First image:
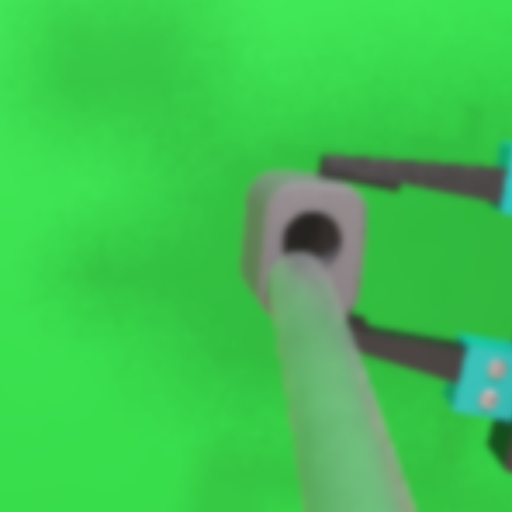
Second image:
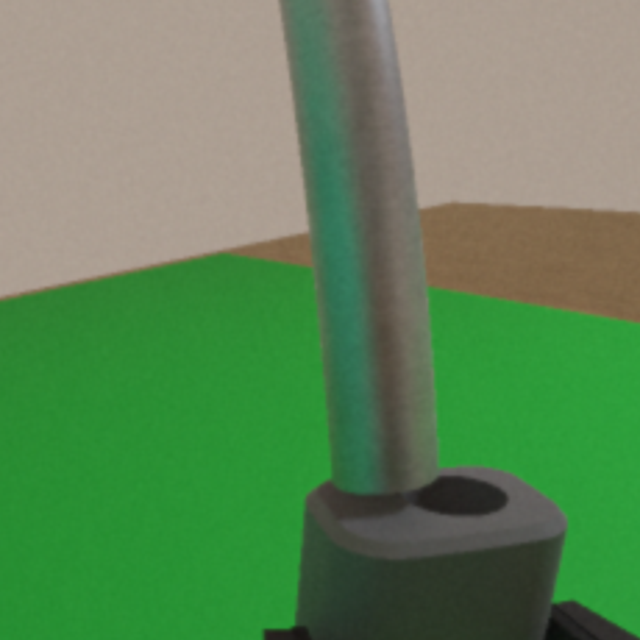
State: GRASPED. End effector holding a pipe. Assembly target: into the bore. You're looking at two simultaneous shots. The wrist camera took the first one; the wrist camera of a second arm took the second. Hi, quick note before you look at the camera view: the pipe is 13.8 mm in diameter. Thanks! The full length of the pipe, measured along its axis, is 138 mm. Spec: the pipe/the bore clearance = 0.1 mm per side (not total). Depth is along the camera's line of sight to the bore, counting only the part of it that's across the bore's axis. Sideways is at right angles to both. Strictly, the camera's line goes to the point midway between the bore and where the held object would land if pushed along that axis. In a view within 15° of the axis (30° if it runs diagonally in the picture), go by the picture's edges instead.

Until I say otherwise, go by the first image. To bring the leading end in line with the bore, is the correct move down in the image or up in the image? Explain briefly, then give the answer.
Leading end at (297, 282), bore at (312, 241)
Gap along the axis ≈ 2.3 mm
Pushed straight in, it lands at (296, 280)
Its miss has a component of 38.7 px down in the image
Scale that way ≈ 4.42 px/mm
Offset = 38.7 / 4.42 = 8.8 mm
Answer: Up
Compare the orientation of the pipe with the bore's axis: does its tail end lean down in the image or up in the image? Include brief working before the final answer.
Leading end at (297, 282)
50 mm back along its center line: (321, 368)
If it were straight, that would be at (353, 338)
The difference has a component of 30.9 px down in the image
At about 5.61 px/mm, that's 30.9 / 5.61 = 5.5 mm
Its tail end leans asin(5.5 / 50) = 6° that way, so its leading end points up in the image
Answer: Down
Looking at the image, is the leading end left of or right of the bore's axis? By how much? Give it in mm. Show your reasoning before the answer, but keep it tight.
Leading end at (297, 282), bore at (312, 241)
Gap along the axis ≈ 2.3 mm
Pushed straight in, it lands at (296, 280)
Its miss has a component of 14.6 px left
Scale that way ≈ 4.35 px/mm
Offset = 14.6 / 4.35 = 3.4 mm
Answer: Left, 3.4 mm
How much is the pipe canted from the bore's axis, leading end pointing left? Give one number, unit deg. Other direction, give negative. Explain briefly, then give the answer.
Leading end at (297, 282)
50 mm back along its center line: (321, 368)
If it were straight, that would be at (353, 338)
The difference has a component of 29.4 px left
At about 5.59 px/mm, that's 29.4 / 5.59 = 5.3 mm
Its tail end leans asin(5.3 / 50) = 6° that way, so its leading end points right
Answer: -6
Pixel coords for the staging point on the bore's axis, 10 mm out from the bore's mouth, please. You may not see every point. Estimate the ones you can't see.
(321, 248)
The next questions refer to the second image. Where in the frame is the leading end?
(385, 476)
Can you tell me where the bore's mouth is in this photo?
(455, 494)
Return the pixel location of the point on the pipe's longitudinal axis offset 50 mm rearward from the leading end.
(345, 77)
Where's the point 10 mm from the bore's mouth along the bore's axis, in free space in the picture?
(464, 420)
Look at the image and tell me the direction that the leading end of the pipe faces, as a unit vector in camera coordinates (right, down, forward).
[0.11, 0.99, 0.04]
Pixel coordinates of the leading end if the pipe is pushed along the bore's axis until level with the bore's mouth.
(383, 492)
